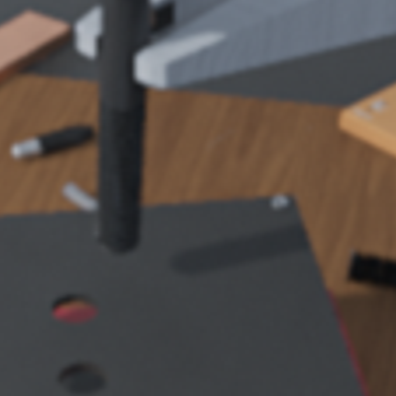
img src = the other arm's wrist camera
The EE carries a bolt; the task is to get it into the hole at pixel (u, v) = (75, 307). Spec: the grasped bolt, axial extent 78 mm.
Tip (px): (118, 241)
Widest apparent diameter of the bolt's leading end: 43 px
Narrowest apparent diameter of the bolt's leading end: 27 px
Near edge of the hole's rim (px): (75, 322)
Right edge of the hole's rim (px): (98, 306)
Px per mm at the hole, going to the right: 3.8
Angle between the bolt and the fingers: 90.3 deg
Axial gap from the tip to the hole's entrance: 12.1 mm
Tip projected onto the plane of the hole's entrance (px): (119, 280)
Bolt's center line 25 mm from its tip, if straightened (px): (116, 150)
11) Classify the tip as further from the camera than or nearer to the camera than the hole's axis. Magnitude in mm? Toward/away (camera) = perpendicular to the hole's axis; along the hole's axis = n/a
11.5 mm further
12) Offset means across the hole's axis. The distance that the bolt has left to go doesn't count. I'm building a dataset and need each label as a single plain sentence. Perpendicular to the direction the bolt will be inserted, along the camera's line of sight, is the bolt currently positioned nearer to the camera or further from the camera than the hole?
It is positioned further from the camera.
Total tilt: 4.4 deg
